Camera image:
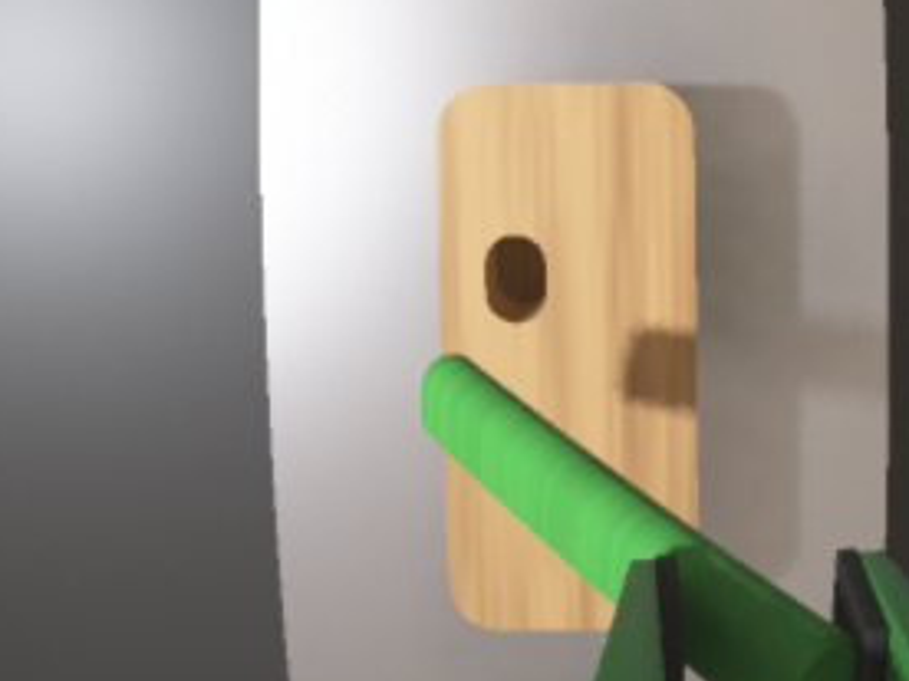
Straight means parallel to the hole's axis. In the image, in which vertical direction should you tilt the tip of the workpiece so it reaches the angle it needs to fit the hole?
Down
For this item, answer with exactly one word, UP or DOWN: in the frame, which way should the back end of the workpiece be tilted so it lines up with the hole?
UP
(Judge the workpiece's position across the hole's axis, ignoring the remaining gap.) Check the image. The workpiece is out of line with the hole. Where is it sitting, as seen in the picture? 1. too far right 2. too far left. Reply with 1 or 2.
2
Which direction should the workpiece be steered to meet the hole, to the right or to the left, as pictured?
It should be steered to the right.
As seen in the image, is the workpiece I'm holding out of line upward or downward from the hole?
downward
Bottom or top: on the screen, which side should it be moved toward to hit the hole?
top
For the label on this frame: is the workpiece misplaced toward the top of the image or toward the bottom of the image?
Bottom
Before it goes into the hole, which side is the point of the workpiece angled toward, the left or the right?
It's angled toward the left.
